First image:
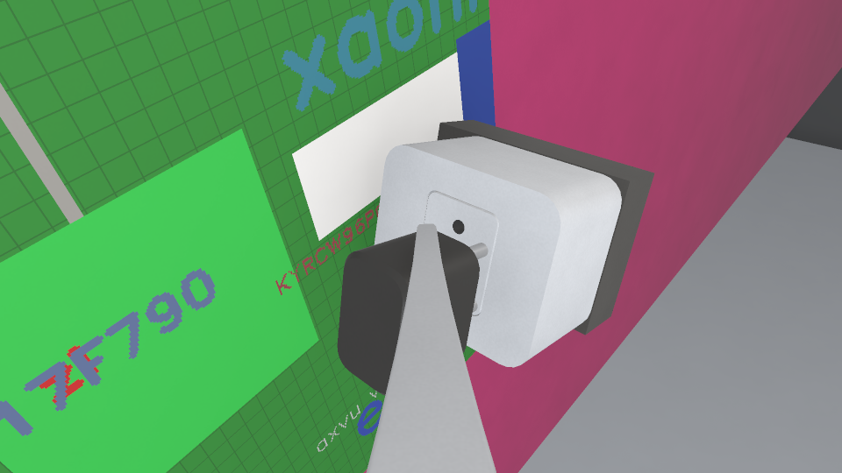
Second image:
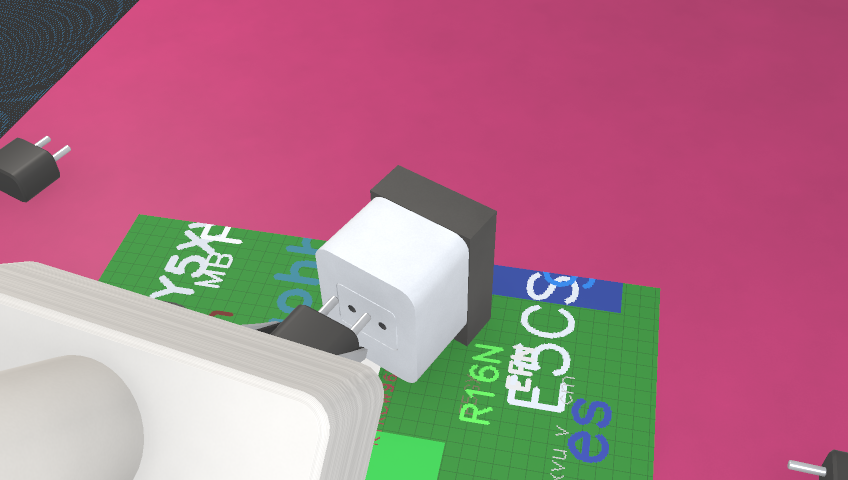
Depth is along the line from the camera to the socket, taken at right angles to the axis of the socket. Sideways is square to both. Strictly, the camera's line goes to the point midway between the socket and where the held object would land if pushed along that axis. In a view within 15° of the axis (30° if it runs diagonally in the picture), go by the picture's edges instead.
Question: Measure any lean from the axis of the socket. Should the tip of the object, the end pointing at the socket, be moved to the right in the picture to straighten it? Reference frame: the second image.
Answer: Yes

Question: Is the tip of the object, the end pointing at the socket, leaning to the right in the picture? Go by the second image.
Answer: No

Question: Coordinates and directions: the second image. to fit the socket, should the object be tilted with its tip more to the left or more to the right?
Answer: right

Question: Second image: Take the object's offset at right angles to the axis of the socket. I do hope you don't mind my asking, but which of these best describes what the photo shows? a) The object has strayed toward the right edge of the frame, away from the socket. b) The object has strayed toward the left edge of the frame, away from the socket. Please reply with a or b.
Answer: b

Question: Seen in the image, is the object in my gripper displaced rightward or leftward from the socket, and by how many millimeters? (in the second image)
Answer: Leftward, 8.7 mm

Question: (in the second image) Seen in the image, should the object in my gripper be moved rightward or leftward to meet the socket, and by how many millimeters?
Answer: Rightward, 8.7 mm

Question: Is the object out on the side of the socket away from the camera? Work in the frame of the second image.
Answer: No

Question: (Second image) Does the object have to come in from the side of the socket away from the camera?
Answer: No
